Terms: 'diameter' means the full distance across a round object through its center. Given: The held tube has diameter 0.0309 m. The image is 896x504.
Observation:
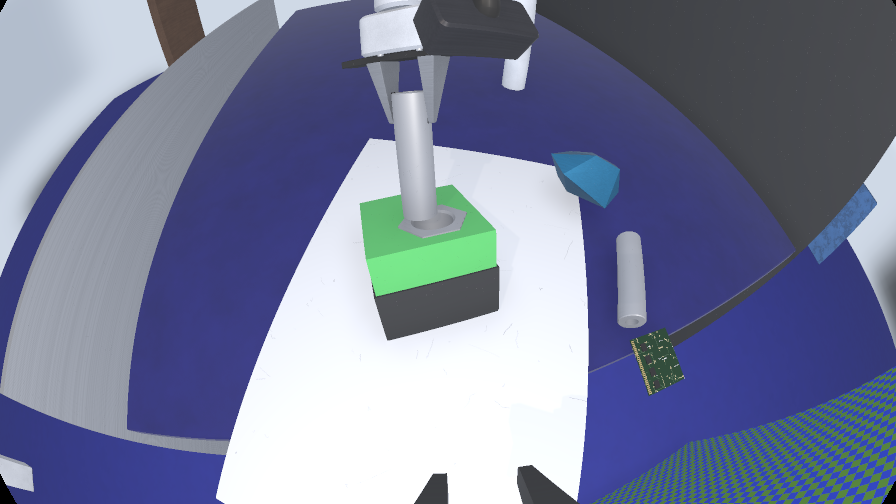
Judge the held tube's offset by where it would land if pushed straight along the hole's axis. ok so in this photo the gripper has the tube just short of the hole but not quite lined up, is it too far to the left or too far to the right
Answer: too far to the left
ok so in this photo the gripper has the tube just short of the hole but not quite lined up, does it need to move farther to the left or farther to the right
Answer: farther to the right
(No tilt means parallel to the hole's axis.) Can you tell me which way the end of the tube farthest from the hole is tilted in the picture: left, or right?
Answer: Right
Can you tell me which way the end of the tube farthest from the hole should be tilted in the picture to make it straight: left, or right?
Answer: Left
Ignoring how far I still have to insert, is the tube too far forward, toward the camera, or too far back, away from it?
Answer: It's too far back.
